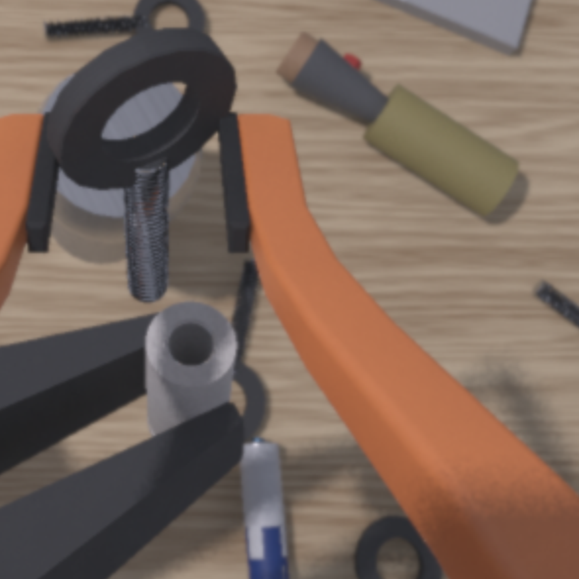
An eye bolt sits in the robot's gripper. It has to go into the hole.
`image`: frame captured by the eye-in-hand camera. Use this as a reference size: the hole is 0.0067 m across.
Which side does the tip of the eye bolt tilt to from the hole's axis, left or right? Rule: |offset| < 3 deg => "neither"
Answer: neither
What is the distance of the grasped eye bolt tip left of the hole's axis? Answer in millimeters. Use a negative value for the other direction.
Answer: 6
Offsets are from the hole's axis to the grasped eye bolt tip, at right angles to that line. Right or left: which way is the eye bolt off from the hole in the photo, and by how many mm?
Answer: Left, 6 mm
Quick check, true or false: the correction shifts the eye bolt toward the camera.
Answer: True
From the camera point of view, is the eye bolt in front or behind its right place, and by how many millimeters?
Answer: Behind, 4 mm
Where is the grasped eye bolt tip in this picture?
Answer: (147, 285)
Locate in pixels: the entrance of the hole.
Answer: (191, 342)
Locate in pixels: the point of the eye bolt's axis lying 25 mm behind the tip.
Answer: (145, 184)
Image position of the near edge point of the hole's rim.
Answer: (191, 364)
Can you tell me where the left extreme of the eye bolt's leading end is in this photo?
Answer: (127, 284)
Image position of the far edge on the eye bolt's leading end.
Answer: (148, 267)
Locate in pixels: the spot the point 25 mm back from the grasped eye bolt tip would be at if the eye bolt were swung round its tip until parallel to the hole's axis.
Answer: (146, 184)
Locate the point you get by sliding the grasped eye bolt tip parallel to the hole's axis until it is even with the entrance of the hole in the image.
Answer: (148, 316)
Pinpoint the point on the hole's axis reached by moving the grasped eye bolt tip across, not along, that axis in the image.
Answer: (192, 312)
